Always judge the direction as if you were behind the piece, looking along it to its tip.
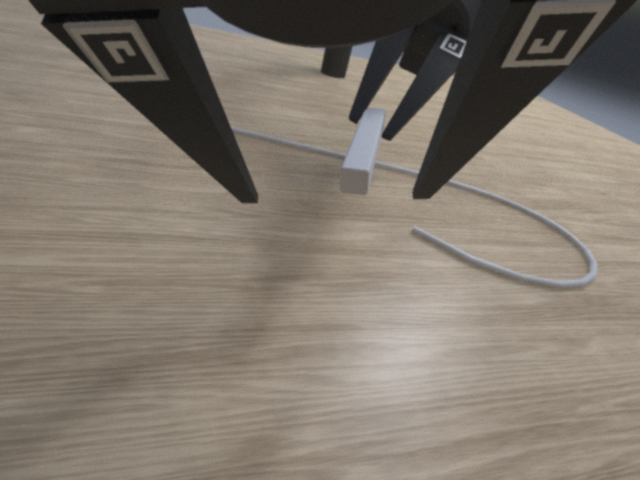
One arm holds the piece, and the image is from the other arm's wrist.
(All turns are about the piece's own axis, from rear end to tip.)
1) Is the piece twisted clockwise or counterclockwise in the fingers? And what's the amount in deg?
clockwise, 19°
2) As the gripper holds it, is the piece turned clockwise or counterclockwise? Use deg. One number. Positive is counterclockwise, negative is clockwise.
-19
